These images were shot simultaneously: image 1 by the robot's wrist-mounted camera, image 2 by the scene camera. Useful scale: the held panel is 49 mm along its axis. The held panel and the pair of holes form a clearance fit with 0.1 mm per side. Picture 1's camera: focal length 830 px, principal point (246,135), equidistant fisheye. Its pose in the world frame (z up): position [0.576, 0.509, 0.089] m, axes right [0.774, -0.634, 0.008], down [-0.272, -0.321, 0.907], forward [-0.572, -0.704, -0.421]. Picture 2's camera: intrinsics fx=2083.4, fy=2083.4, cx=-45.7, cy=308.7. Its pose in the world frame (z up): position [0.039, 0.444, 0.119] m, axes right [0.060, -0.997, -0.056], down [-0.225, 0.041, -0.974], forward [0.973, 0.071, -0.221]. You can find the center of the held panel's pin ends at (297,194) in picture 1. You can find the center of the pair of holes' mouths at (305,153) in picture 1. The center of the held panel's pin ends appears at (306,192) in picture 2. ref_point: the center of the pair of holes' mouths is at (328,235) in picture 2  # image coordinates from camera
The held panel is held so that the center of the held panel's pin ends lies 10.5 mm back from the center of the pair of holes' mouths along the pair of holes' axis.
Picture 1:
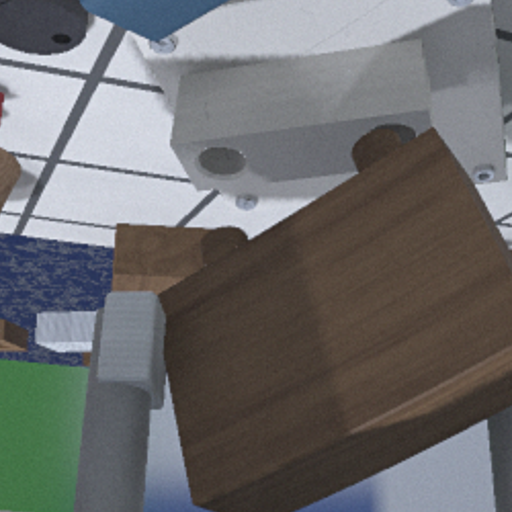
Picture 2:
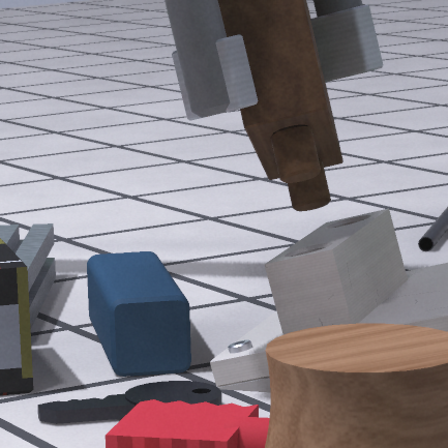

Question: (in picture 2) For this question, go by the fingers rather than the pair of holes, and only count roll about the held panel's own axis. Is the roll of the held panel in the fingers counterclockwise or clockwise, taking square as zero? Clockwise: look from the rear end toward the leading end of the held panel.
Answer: counterclockwise
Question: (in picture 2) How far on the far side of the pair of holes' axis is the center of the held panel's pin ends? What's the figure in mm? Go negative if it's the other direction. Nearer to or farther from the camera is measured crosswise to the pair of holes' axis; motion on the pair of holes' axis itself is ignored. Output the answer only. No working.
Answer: 0.0
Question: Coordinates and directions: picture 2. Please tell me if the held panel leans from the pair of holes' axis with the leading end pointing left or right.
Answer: left
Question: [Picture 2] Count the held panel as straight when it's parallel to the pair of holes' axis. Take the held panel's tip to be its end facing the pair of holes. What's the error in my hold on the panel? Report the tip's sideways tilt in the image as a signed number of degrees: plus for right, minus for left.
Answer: -2°
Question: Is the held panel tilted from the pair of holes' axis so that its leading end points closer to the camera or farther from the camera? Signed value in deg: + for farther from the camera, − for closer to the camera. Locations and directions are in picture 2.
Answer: -18
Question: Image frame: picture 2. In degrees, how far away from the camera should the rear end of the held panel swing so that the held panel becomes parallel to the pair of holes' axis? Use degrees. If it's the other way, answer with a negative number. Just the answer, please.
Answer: -18
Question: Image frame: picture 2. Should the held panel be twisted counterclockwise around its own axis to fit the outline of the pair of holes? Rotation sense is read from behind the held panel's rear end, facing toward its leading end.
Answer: no
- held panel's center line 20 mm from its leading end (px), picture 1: (328,284)
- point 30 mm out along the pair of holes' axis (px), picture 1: (300,299)
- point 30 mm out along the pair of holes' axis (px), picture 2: (294,104)
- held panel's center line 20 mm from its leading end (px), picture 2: (287,106)
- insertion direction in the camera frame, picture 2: [0.27, 0.96, 0.11]
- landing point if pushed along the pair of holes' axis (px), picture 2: (318,237)
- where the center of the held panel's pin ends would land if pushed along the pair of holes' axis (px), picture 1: (298,146)
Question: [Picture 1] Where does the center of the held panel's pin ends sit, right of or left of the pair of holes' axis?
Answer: left
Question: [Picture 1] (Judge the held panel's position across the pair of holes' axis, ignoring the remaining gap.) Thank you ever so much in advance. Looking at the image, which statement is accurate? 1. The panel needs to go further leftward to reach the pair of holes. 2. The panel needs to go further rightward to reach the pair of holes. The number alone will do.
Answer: 2
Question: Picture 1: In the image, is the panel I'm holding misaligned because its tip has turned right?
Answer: No
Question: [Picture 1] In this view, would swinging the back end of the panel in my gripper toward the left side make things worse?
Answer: No
